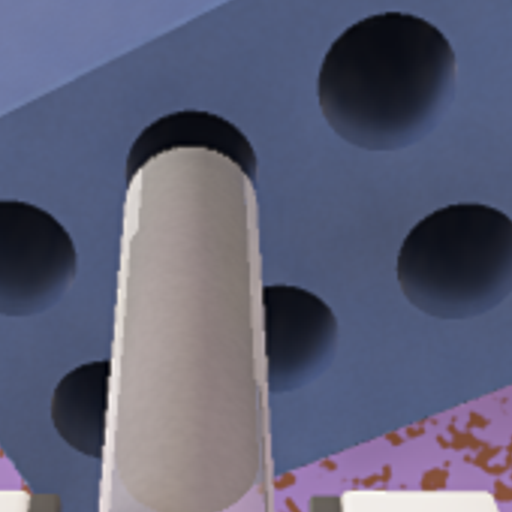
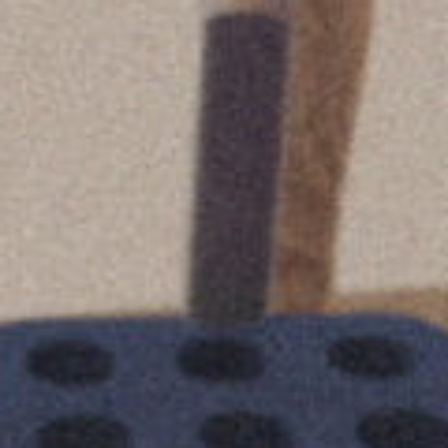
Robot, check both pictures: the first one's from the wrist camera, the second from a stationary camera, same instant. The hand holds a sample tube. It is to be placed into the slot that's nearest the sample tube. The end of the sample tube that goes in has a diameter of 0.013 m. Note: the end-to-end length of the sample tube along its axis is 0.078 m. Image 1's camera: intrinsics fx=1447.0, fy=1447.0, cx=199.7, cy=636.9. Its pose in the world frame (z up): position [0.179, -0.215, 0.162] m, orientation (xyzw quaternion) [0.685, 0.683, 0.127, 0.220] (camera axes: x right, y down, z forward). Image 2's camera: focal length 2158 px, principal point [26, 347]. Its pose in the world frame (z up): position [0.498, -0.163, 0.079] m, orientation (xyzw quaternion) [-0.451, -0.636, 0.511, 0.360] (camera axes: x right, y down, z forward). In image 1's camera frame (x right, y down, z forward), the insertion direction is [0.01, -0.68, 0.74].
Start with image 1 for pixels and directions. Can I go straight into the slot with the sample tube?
Yes. It's lined up and straight, so push it straight in.
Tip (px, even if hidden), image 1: [191, 205]
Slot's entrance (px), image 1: [192, 175]
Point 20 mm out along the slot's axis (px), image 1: [189, 271]
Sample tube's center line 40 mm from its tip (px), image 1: [188, 439]
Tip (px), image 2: [225, 316]
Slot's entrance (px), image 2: [222, 360]
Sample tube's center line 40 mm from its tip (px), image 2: [244, 47]
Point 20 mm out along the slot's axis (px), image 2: [231, 232]
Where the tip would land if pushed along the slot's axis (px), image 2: [222, 359]
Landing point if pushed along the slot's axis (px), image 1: [192, 175]
